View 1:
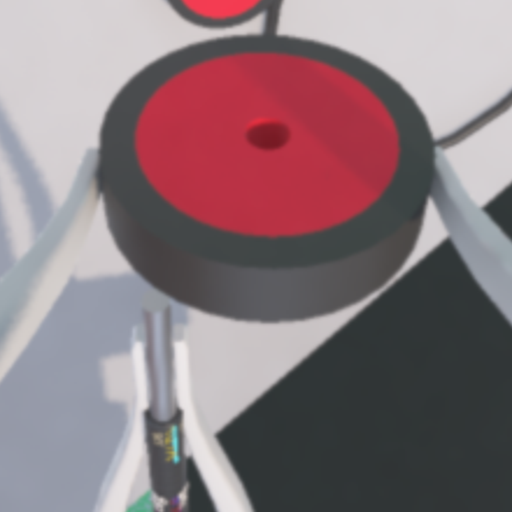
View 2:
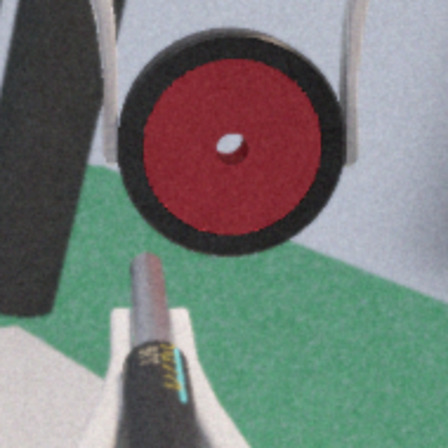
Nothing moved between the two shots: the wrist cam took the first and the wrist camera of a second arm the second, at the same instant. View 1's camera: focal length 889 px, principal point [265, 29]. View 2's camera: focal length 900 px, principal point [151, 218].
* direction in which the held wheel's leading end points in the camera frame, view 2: [0.02, 0.29, -0.96]
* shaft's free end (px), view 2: [146, 268]
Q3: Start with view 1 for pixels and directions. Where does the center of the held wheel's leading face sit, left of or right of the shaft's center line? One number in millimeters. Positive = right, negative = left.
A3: 18.3
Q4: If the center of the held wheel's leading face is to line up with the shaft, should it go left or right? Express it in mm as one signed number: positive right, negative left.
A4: -18.3
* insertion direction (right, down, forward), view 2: [0.04, 0.29, -0.96]
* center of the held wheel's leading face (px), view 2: [232, 149]
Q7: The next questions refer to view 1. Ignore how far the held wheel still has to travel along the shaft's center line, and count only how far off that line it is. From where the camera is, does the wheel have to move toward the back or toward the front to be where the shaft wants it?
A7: back
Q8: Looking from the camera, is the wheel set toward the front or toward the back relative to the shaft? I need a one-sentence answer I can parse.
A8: It is set toward the front.
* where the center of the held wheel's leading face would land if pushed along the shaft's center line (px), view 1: [257, 351]
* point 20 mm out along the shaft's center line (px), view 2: [143, 230]
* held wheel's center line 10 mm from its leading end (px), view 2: [227, 139]
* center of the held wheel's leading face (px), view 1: [264, 190]
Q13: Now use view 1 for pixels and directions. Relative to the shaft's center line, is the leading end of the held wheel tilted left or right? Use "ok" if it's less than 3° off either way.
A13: ok
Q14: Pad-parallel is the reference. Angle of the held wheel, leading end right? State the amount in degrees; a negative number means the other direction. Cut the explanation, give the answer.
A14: -1
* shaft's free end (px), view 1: [155, 300]
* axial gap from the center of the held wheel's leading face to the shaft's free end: 41.0 mm
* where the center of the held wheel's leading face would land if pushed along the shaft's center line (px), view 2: [263, 205]
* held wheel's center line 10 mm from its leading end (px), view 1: [267, 141]
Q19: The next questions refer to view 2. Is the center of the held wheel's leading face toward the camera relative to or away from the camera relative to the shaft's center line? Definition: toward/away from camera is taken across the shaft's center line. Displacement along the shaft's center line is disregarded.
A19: toward
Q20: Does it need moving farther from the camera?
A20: Yes.
